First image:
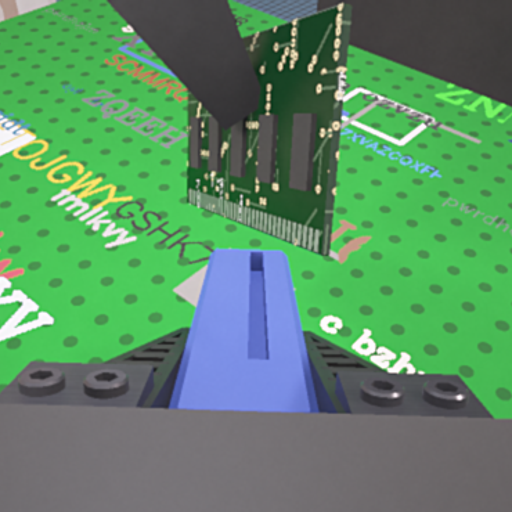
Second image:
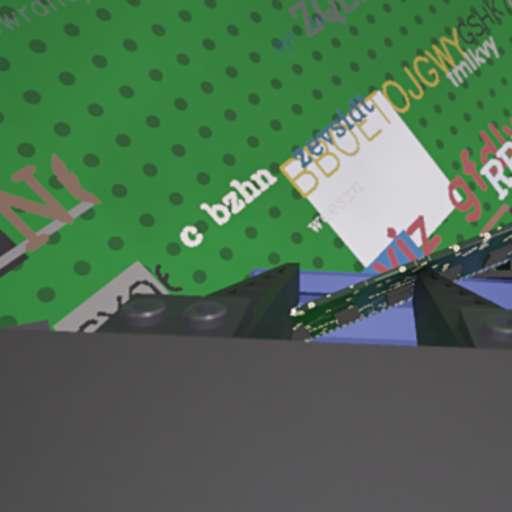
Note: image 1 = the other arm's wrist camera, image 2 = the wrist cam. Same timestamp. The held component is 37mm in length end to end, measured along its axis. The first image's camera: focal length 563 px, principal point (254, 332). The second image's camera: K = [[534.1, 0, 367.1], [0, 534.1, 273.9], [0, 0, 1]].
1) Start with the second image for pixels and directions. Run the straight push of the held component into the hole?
No. Tilt the held component's back end 4° to the right, pivoting on its leading end. Twist it 24° clockwise, as seen from its back end. Move the held component 4 mm to the left and 5 mm toward the top of the picture. Then guide it straight in.

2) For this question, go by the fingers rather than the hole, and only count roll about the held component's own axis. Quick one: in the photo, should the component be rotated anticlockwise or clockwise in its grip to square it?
It should be rotated clockwise in its grip.

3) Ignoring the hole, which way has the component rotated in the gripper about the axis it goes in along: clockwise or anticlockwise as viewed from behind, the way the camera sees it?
anticlockwise

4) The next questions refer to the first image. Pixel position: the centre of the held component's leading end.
(240, 222)

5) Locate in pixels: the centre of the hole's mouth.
(257, 291)

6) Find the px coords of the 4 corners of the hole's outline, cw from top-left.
(250, 251), (263, 252), (269, 359), (247, 359)

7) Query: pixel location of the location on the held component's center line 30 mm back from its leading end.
(246, 74)

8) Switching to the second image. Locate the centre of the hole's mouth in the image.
(376, 300)

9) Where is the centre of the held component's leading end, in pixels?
(394, 304)

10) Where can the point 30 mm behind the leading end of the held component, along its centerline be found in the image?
(395, 278)

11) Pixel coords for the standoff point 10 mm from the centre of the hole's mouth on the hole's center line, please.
(377, 294)

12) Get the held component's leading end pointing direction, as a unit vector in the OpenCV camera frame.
[0.03, 0.26, 0.97]

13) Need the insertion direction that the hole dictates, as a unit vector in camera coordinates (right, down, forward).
[-0.03, 0.24, 0.97]

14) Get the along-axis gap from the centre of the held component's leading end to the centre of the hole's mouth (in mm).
17 mm

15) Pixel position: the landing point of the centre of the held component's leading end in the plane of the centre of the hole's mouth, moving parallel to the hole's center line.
(389, 314)

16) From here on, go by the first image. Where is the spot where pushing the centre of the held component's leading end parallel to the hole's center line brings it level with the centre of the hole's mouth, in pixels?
(238, 297)

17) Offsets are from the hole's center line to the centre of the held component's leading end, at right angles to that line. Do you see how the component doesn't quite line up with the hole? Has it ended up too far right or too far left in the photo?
It's ended up too far left.
